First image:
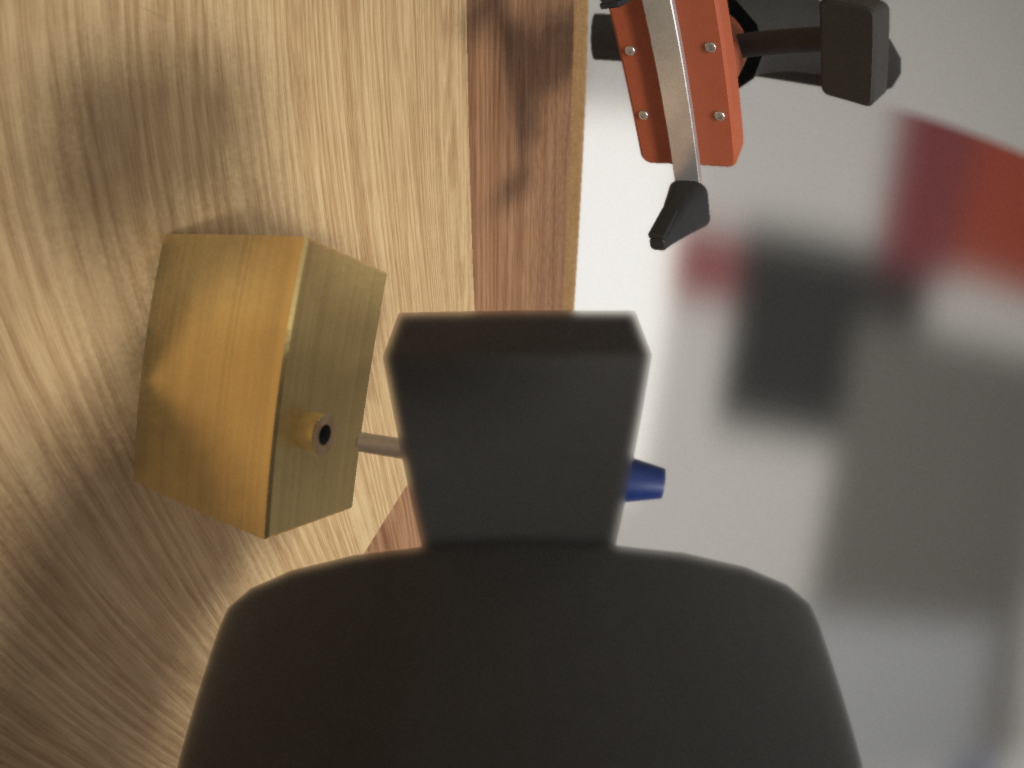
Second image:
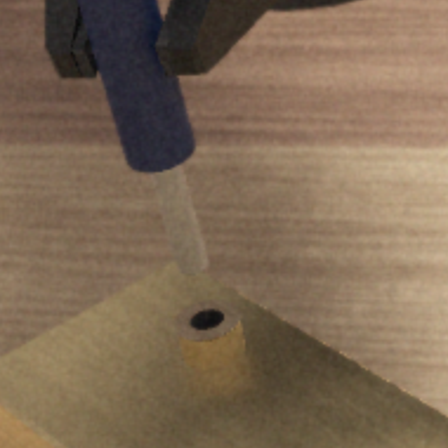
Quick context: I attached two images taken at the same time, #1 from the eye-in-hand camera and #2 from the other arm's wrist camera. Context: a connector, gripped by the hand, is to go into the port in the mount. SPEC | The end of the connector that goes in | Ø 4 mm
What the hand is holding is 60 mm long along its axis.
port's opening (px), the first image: (324, 434)
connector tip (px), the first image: (358, 441)
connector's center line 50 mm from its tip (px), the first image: (610, 477)
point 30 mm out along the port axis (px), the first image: (457, 467)
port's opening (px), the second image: (207, 319)
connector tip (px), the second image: (194, 268)
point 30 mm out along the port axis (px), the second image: (159, 112)
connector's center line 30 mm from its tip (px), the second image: (136, 66)
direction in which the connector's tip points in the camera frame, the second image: [0.21, 0.76, 0.62]
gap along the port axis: 8.2 mm
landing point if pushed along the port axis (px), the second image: (206, 322)
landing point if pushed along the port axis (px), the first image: (325, 433)

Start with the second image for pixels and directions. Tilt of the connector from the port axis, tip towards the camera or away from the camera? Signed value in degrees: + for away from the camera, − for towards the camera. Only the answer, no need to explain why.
5

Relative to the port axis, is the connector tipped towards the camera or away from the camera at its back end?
towards

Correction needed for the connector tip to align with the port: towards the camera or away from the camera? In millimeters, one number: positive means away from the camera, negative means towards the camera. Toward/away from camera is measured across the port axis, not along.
0.5

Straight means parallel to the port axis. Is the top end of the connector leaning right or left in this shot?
Left.

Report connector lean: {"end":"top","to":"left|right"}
{"end":"top","to":"left"}
